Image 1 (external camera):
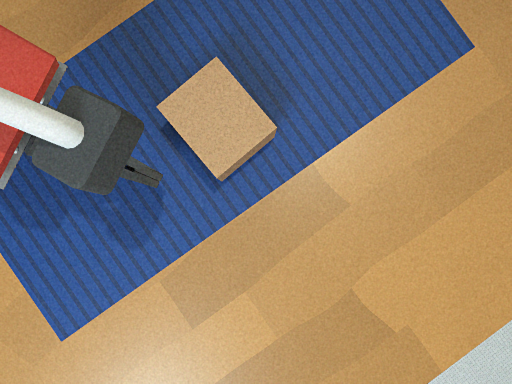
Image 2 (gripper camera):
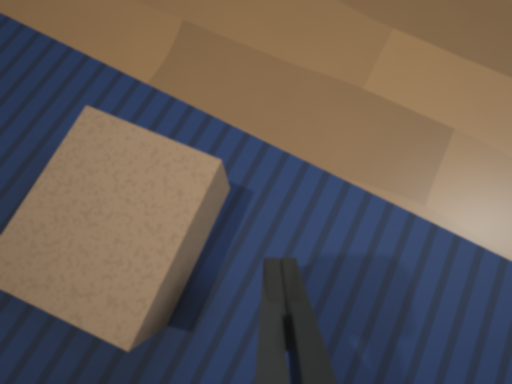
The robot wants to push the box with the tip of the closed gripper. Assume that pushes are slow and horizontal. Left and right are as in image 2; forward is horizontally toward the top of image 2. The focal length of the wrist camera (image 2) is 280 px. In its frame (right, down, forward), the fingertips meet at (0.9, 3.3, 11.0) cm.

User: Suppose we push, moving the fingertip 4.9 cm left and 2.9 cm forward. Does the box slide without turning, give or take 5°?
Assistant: No.

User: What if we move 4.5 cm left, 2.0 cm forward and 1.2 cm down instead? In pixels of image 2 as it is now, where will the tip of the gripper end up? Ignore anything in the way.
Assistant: (175, 229)

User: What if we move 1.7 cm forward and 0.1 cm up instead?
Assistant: (278, 230)
